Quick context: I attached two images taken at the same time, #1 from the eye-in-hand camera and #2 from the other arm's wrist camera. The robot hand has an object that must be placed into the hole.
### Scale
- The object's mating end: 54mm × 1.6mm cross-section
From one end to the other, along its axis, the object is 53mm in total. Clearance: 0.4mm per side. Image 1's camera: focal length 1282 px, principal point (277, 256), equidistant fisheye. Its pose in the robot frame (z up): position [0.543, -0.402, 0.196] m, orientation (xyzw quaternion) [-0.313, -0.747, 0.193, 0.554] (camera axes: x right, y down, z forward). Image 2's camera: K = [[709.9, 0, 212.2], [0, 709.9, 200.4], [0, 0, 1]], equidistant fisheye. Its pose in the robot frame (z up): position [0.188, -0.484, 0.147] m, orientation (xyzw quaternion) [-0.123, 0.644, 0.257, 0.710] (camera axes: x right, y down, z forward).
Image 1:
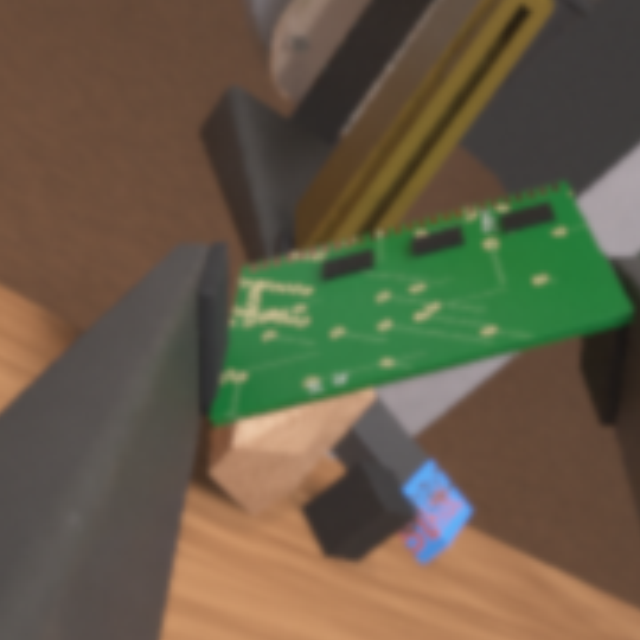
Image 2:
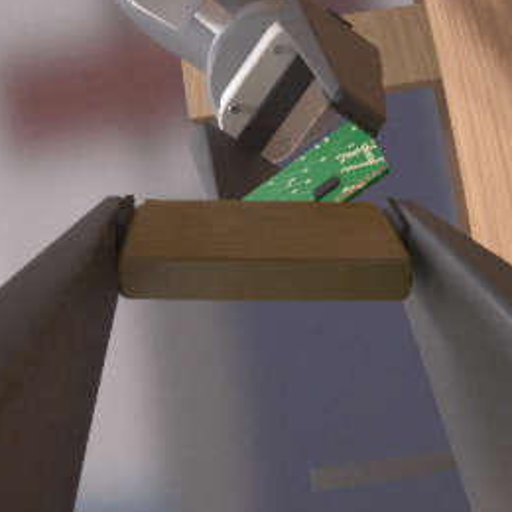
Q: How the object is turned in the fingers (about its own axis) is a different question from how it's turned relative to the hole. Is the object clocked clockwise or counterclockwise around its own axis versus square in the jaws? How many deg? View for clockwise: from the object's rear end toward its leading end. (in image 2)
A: 17 degrees counterclockwise
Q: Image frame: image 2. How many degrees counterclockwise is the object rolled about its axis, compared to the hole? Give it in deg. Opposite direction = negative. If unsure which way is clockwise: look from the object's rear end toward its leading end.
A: -40
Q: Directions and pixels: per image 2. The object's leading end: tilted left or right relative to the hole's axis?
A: left
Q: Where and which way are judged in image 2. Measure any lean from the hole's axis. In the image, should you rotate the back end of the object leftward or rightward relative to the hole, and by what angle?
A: Leftward, 2°
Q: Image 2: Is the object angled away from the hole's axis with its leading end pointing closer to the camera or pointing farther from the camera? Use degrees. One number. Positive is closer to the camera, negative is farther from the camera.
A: -1
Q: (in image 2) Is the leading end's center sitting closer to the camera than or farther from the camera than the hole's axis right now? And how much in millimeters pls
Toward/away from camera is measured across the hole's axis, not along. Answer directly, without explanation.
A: 7.5 mm farther
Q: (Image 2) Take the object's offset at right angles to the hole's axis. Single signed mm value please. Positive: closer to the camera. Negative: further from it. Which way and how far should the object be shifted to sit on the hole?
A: 7.5
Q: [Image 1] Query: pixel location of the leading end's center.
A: (404, 228)
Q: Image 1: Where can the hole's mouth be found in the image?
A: (426, 147)
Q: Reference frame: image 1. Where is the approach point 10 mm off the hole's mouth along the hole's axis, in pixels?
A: (432, 164)
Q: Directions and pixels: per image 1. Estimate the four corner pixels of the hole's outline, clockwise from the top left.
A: (520, 2), (533, 11), (335, 284), (323, 276)
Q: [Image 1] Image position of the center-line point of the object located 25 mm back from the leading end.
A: (411, 286)
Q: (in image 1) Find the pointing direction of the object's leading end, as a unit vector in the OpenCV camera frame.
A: [0.05, -0.35, 0.93]
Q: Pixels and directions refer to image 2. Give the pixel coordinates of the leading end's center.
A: (306, 229)
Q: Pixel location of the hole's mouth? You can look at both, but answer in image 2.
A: (258, 213)
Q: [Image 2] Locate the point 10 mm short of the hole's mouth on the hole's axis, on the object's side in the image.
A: (257, 200)
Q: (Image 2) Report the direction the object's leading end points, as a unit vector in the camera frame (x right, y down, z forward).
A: [-0.04, 0.37, -0.93]
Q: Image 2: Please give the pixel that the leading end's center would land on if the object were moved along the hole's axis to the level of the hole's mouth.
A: (307, 230)
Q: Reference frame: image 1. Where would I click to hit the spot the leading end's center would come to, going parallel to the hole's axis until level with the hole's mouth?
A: (403, 226)
